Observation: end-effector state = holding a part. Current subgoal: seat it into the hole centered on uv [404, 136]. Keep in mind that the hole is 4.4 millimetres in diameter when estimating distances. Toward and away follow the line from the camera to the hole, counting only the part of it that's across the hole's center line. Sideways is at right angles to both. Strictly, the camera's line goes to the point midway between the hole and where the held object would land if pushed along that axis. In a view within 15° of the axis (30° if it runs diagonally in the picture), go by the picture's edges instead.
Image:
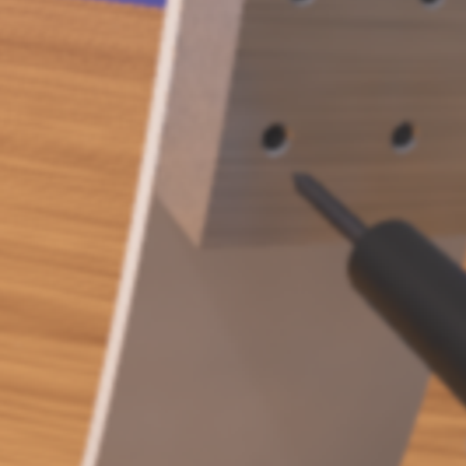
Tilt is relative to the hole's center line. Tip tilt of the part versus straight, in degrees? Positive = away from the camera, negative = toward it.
+6.0°

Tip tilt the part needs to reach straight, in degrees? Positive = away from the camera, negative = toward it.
-6.0°

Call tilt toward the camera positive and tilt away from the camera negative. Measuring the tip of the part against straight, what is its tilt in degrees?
-6.0°

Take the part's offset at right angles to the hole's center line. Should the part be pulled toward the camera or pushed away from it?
pushed

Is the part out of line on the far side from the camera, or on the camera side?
On the camera side, 25 mm.

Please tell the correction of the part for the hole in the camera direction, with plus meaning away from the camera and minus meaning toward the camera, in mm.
+25 mm
